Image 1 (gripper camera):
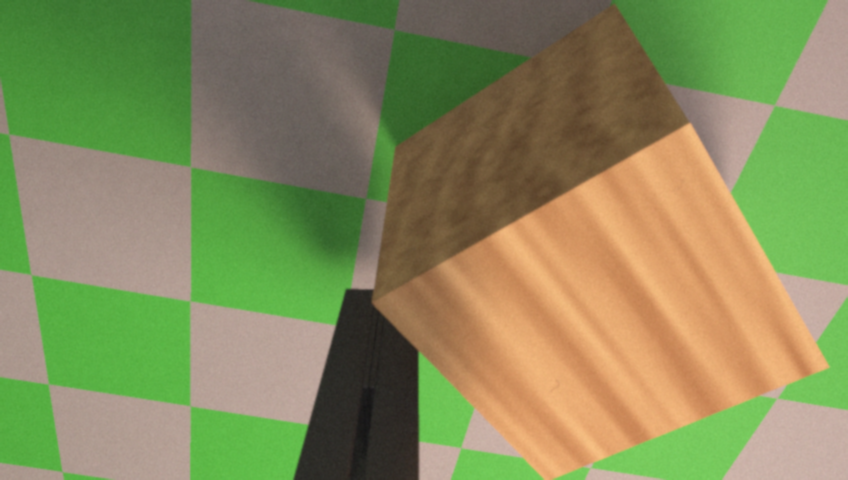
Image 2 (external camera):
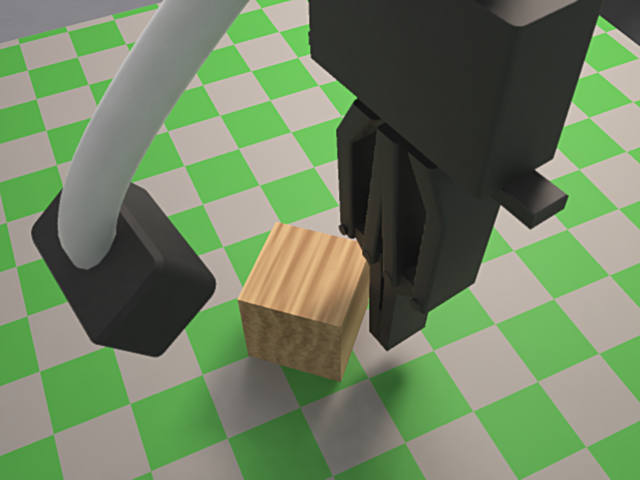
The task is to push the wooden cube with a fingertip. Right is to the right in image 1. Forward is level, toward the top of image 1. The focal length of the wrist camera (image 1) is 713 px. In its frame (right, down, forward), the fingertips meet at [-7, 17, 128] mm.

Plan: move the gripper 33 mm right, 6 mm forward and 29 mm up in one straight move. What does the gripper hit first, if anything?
The wooden cube

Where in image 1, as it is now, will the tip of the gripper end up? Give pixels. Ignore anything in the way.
[603, 450]

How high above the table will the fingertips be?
47 mm

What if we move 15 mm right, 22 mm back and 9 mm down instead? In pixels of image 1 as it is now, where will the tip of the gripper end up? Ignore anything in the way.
[463, 385]

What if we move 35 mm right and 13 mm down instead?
[568, 292]

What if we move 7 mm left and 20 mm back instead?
[352, 411]

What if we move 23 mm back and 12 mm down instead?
[391, 377]

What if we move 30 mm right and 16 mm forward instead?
[561, 267]

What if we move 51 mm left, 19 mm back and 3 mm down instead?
[134, 389]

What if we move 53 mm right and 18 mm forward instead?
[703, 259]
